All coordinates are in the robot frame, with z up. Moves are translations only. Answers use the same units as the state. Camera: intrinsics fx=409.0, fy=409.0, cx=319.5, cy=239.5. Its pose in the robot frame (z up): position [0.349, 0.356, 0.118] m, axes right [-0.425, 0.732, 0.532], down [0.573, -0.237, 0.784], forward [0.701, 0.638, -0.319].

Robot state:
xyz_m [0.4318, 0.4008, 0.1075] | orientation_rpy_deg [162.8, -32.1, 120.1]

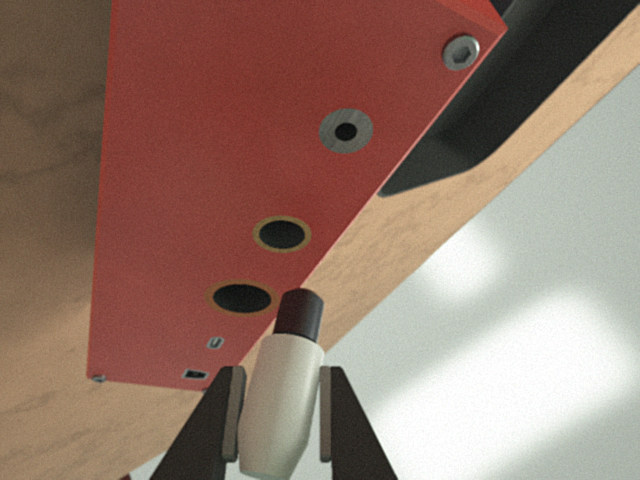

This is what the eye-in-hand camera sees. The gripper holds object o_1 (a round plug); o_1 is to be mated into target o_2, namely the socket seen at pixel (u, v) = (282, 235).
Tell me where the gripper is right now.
[0.4318, 0.4008, 0.1075]
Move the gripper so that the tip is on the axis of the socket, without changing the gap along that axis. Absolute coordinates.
[0.4242, 0.3933, 0.1024]
